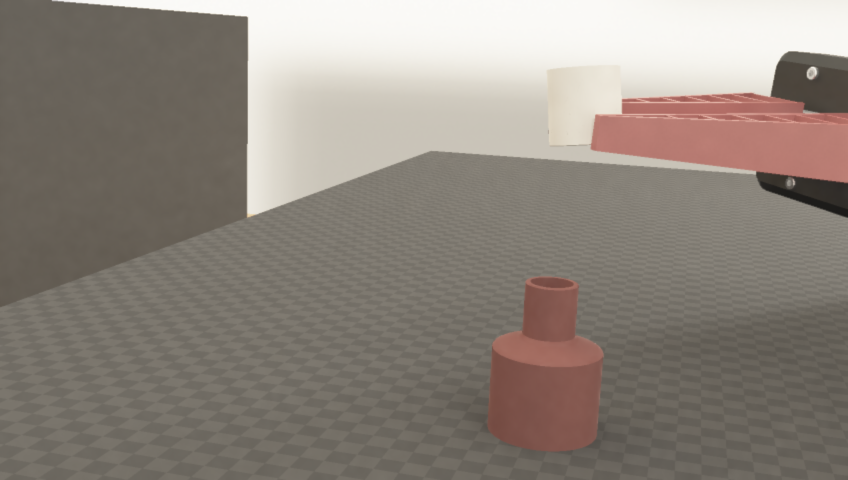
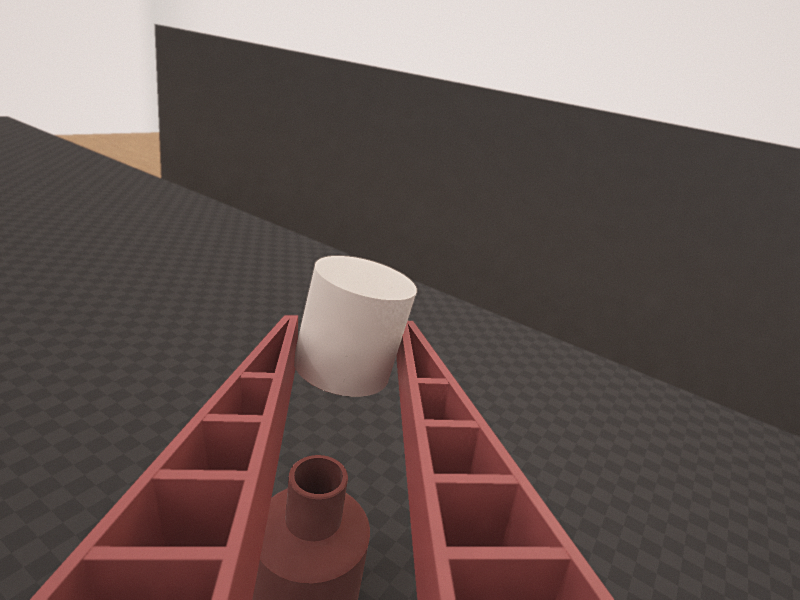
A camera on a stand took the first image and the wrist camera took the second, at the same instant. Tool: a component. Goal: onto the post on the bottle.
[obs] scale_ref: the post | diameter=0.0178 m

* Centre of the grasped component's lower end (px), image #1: (585, 144)
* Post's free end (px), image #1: (552, 282)
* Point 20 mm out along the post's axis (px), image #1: (556, 223)
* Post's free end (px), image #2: (318, 475)
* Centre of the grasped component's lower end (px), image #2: (341, 368)
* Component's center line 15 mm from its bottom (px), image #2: (356, 315)
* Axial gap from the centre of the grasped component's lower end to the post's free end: 46.0 mm
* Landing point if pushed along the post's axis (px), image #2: (323, 502)
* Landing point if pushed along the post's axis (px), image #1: (575, 279)
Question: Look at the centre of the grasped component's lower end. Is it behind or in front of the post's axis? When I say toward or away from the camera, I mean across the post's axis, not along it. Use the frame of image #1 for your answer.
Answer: Behind
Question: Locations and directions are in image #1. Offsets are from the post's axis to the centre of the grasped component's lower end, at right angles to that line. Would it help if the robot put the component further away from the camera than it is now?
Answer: No
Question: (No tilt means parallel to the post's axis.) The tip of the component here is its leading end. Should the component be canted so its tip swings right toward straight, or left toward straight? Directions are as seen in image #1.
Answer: Left
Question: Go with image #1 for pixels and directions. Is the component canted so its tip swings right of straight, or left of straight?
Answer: Right
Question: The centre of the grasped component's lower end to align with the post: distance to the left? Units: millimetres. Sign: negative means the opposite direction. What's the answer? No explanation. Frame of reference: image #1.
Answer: 7.7
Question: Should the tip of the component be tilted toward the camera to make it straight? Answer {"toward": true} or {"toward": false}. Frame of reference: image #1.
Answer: {"toward": false}
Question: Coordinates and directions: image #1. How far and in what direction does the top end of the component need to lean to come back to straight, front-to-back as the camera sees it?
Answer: 5° toward the camera
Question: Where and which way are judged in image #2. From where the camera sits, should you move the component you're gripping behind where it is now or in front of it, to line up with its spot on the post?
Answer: Behind
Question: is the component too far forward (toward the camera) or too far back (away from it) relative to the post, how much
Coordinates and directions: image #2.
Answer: too far forward, 10.2 mm
